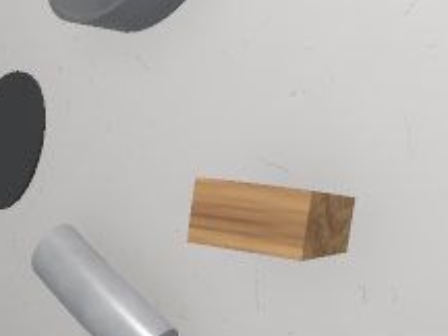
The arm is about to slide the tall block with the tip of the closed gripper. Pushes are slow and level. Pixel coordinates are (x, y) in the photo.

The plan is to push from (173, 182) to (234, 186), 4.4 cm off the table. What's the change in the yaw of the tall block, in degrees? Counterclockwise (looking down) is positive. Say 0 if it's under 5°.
-11
